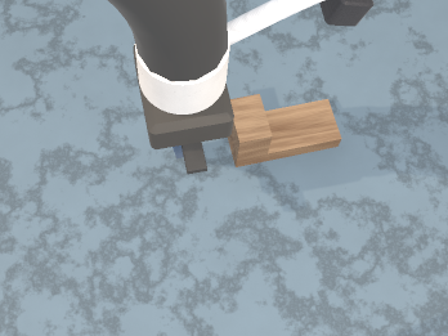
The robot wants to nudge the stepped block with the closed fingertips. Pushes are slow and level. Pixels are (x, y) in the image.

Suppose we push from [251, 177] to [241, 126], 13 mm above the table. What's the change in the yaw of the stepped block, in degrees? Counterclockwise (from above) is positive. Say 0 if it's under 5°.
-40
